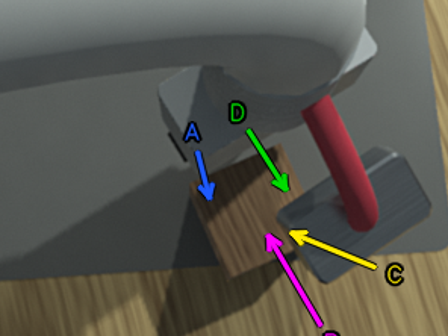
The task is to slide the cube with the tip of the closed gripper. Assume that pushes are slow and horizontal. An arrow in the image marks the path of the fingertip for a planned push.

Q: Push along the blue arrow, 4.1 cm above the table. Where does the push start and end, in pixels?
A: From (197, 152) to (209, 197)

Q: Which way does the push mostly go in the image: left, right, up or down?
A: down

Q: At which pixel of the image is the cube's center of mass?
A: (253, 214)

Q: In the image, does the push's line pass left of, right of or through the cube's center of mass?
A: Left of it

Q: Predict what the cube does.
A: It slides, and turns counterclockwise by about 15° (seen from above).
